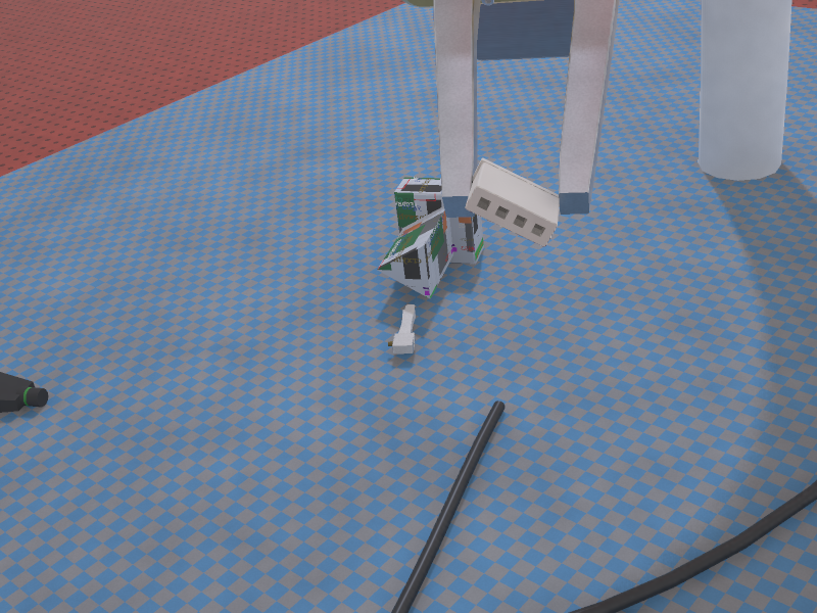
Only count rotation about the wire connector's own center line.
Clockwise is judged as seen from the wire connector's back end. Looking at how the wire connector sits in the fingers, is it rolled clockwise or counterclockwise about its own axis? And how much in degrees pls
30° counterclockwise
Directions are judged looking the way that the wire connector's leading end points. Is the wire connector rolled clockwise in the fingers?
no
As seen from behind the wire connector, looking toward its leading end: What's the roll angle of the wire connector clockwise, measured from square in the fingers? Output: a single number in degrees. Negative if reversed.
-30
